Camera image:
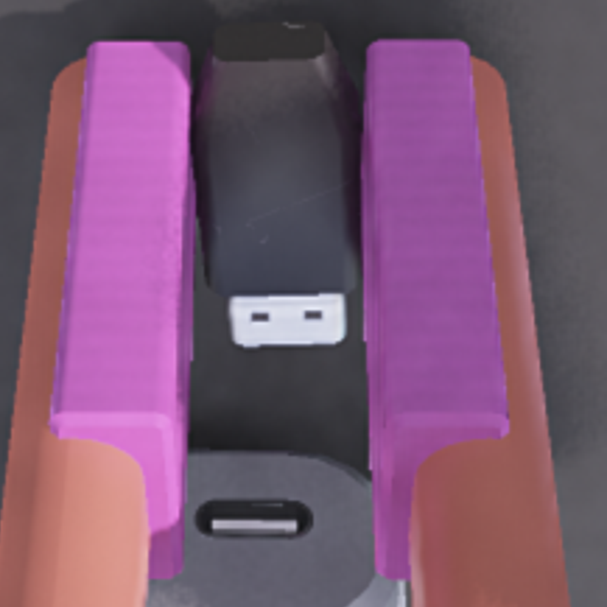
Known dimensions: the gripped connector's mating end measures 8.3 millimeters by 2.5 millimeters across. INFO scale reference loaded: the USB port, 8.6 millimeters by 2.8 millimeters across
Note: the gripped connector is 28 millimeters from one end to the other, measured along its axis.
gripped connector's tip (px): (288, 332)
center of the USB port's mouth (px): (254, 519)
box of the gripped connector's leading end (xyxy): [230, 317, 346, 347]
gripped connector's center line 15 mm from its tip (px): (279, 188)
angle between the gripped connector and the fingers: 90°
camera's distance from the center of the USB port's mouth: 14.7 cm

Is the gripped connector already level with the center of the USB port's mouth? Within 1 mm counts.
no
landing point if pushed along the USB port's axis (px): (287, 503)

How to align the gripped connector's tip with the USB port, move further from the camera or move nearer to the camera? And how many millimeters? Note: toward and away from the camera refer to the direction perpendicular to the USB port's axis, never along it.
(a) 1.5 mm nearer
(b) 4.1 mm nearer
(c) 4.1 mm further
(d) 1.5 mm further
a

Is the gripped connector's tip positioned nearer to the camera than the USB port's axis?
no

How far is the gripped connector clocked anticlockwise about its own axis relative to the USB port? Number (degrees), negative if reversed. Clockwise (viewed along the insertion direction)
1

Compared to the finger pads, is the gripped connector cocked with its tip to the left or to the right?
right

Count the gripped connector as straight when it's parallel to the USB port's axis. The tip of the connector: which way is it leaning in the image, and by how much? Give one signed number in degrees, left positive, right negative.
-2°
